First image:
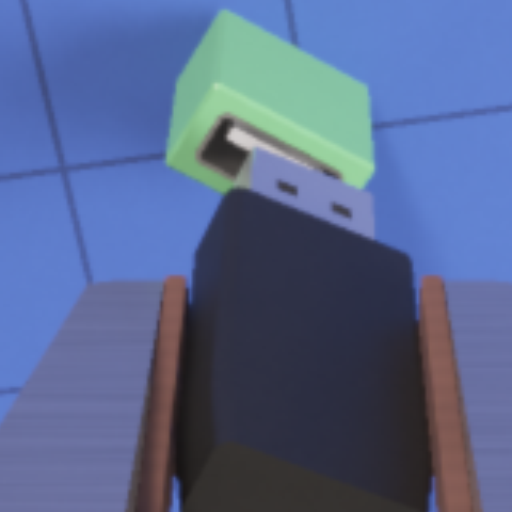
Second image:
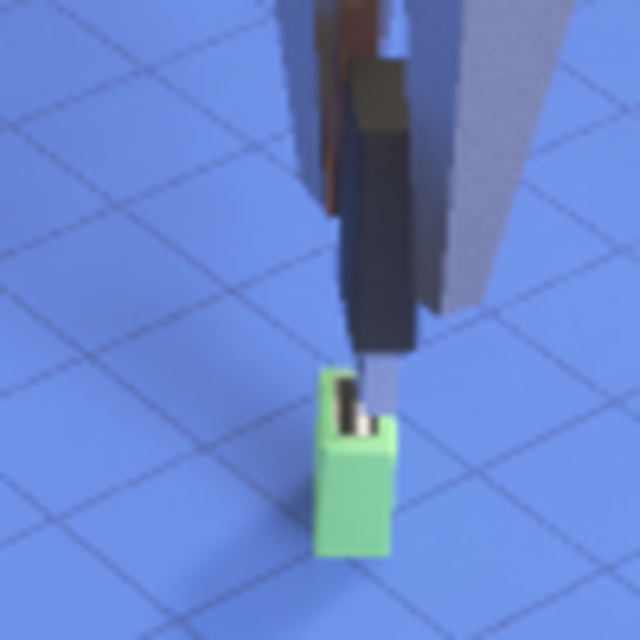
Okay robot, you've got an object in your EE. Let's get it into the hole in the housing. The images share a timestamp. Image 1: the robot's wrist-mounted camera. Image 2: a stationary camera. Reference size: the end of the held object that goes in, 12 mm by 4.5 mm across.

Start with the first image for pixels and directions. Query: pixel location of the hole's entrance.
[269, 167]
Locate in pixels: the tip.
[303, 188]
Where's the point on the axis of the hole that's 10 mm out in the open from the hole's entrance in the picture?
[268, 217]
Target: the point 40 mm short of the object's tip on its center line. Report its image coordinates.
[304, 456]
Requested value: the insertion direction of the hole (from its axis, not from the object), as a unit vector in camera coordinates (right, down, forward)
[0.00, -0.45, 0.89]
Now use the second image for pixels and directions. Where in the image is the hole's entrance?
[357, 407]
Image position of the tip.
[373, 389]
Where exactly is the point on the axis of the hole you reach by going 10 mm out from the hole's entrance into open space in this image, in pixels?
[361, 346]
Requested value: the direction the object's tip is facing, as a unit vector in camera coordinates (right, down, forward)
[-0.01, 0.81, 0.59]
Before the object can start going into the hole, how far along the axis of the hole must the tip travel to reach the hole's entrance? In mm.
4.9 mm
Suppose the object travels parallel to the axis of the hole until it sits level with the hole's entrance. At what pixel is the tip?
[371, 419]
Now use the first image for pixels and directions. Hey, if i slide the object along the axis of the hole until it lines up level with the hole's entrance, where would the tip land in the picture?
[303, 164]
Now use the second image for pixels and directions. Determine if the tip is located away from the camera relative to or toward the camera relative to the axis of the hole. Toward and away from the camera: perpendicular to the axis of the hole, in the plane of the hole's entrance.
Toward
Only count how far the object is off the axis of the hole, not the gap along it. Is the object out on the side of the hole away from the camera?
No
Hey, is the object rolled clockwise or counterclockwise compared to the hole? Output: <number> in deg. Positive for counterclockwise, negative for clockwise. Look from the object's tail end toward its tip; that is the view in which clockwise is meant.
5
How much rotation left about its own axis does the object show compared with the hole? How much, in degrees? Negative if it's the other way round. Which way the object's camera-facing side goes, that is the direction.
-5
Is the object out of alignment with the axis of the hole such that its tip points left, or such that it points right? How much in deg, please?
Right, 1 degree
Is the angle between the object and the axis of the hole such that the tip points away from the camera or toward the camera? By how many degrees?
Away, 1 degree
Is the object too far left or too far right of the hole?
right
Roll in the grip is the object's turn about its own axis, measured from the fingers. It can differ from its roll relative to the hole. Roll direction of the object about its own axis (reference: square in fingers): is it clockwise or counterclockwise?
Clockwise
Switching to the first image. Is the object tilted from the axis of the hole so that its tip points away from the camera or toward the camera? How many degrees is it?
Toward, 2 degrees
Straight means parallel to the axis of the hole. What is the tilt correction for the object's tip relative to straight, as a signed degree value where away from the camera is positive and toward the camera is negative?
+2°
